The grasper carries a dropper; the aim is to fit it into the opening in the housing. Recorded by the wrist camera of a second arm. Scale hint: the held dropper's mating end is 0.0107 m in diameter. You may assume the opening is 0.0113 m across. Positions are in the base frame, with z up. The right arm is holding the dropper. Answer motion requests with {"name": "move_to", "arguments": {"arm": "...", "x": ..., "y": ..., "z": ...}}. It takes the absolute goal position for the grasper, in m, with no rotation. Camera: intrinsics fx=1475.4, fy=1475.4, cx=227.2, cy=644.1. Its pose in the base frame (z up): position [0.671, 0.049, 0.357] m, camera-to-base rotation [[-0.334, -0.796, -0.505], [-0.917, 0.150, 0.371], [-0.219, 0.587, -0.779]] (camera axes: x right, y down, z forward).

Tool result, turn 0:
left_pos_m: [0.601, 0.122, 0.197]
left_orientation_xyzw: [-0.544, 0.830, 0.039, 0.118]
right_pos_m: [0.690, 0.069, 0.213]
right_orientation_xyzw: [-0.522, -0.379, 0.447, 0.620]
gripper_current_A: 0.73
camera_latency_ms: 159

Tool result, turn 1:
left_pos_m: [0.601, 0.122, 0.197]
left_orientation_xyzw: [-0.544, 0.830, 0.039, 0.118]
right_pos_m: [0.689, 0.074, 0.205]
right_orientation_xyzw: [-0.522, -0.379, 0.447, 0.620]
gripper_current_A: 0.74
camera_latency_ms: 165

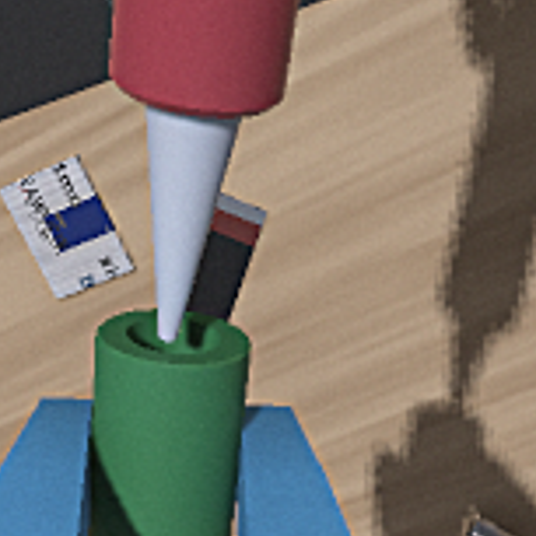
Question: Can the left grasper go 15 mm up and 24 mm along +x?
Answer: {"name": "move_to", "arguments": {"arm": "left", "x": 0.625, "y": 0.122, "z": 0.212}}
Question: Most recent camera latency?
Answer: 165 ms
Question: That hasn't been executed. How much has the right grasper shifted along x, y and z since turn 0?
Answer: [-0.001, 0.005, -0.008]
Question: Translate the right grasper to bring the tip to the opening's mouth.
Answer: {"name": "move_to", "arguments": {"arm": "right", "x": 0.688, "y": 0.075, "z": 0.201}}
